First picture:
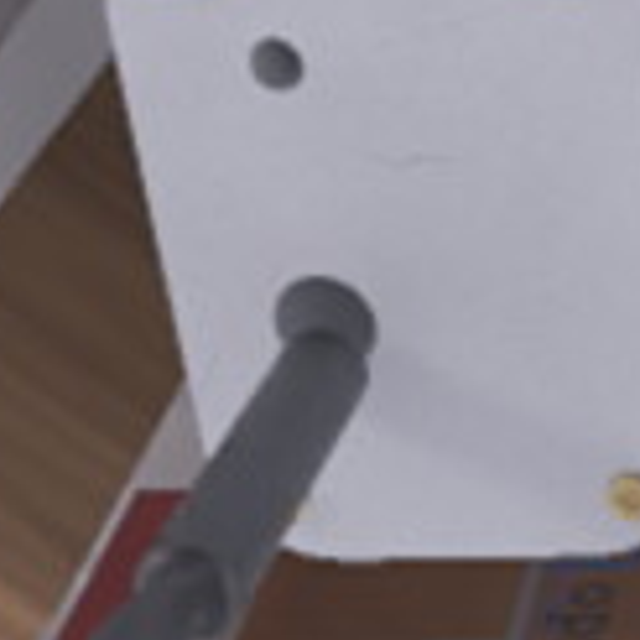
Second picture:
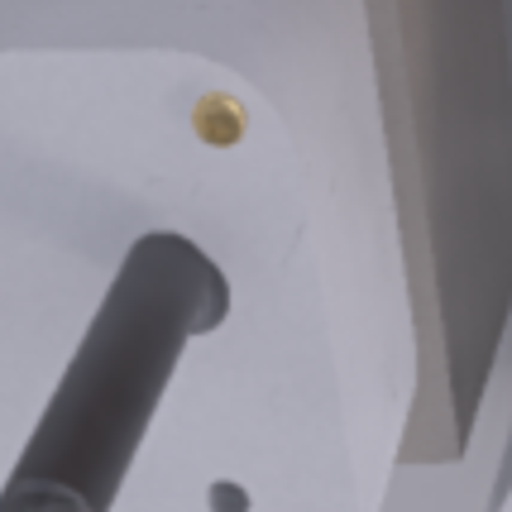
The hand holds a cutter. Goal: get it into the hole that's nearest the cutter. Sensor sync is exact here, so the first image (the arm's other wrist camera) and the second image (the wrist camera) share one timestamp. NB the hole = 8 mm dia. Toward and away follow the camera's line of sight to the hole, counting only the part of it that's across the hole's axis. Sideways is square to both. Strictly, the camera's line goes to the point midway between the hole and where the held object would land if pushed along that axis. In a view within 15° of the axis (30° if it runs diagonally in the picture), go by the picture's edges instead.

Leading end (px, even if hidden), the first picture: (326, 367)
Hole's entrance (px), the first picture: (325, 324)
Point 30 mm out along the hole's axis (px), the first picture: (219, 495)
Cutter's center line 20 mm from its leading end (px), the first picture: (259, 476)
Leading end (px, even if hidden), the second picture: (171, 267)
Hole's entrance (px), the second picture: (182, 291)
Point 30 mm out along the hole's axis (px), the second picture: (90, 479)
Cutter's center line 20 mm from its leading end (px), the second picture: (110, 390)
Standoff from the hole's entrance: 2 mm
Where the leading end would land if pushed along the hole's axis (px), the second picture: (176, 258)
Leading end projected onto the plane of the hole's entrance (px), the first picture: (330, 359)

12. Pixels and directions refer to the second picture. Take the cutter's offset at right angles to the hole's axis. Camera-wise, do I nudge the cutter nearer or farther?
farther

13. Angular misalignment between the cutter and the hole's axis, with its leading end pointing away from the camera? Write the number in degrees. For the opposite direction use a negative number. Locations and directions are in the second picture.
-0.9

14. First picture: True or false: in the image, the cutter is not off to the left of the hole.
True

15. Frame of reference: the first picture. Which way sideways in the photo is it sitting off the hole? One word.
right
